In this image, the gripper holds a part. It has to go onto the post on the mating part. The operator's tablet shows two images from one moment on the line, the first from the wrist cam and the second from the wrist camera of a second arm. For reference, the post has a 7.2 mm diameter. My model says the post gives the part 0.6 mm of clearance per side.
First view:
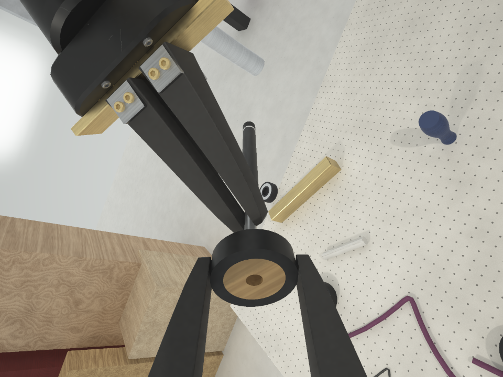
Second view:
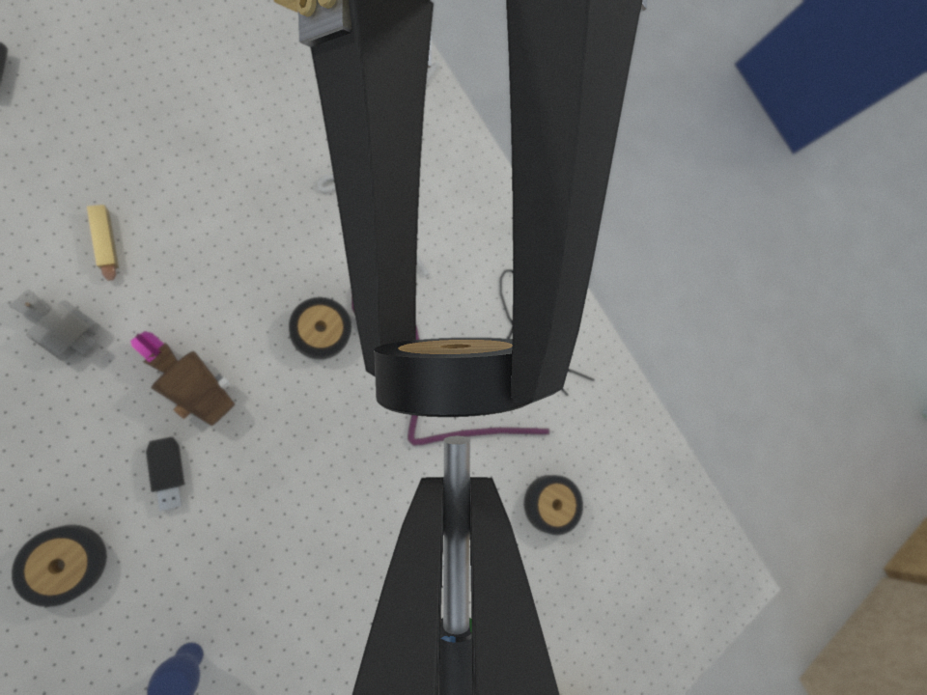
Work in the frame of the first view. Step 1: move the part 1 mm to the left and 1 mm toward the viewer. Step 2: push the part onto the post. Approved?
Not yet. Swing the part's tail end 2° to the left, pivoting on its leading end. Then make that move, and guide it straight on.
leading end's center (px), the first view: [252, 258]
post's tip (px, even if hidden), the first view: [250, 241]
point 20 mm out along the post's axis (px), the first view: [251, 270]
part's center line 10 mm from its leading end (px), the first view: [254, 273]
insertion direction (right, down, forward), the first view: [-0.02, -0.56, 0.83]
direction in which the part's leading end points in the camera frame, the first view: [-0.06, -0.56, 0.83]
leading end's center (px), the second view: [456, 397]
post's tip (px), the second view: [457, 440]
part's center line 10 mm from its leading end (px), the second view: [455, 360]
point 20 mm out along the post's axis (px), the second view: [457, 366]
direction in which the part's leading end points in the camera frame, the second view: [0.02, 0.99, 0.11]
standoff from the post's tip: 11 mm
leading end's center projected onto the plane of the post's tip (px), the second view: [456, 438]
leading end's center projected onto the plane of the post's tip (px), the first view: [252, 242]
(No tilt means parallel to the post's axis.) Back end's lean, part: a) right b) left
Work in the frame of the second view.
b
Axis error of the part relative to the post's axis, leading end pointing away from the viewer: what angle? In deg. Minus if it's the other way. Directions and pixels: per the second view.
-1
